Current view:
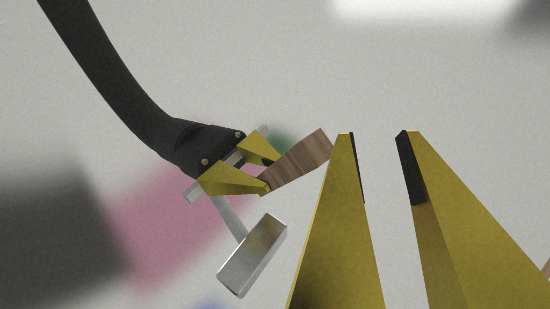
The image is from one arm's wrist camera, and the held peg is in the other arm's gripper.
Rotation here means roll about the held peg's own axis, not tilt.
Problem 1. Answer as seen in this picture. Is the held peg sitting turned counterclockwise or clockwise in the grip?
clockwise
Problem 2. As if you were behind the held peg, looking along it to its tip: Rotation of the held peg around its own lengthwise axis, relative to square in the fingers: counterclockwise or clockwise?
counterclockwise
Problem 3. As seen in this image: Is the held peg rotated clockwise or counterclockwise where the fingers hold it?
clockwise
